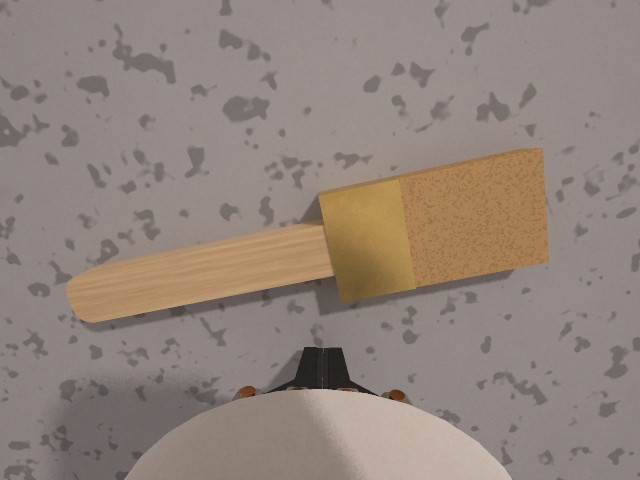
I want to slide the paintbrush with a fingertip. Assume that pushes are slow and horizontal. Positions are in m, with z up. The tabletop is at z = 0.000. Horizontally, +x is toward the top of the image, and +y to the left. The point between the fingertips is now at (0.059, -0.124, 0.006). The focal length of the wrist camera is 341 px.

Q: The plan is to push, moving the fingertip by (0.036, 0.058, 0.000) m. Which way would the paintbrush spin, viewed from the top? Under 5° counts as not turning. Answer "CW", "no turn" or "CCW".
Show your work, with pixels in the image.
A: The push goes from (322, 357) to (164, 268).
In the image, it goes mostly left.
The center of mass is at (332, 245).
The push's line passes below the center of mass.
Pushing left, below the center of mass, turns it clockwise.
Answer: CW
